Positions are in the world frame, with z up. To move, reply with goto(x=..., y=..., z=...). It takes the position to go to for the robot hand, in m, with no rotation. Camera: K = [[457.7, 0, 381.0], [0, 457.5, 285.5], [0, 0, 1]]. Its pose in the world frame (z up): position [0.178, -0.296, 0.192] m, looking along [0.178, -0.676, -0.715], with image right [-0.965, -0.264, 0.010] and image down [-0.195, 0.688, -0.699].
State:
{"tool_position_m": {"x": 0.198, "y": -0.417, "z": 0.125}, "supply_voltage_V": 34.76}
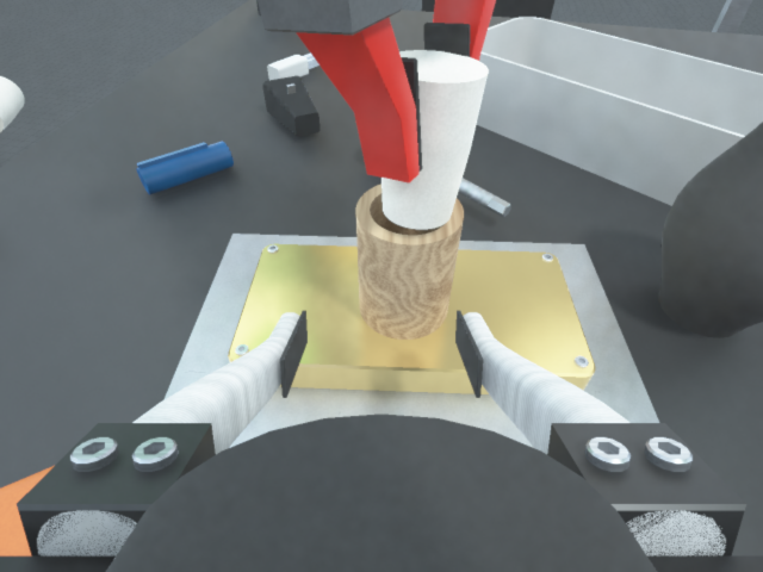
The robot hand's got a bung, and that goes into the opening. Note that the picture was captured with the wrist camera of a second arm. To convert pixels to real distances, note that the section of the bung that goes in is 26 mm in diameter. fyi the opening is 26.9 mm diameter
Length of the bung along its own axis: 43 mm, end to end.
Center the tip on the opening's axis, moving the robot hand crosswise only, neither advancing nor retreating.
goto(x=0.201, y=-0.422, z=0.125)
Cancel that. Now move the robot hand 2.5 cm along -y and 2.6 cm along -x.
goto(x=0.172, y=-0.442, z=0.125)
